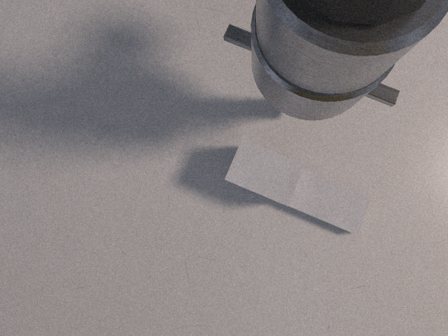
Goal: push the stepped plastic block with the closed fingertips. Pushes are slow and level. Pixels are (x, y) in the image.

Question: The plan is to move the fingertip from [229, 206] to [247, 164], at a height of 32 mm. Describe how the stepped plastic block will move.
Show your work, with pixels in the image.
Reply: In the image, it goes mostly up.
The center of mass is at [282, 181].
The push's line passes left of the center of mass.
Pushing up, left of the center of mass, turns it clockwise.
Answer: It slides, and turns clockwise by about 20° (seen from above).
